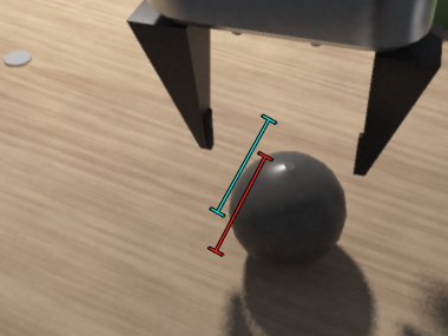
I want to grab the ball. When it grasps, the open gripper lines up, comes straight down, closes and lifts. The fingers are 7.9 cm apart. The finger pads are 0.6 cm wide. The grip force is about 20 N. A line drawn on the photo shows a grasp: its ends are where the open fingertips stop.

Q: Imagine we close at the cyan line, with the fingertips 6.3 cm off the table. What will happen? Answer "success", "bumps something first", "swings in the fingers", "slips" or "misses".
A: misses
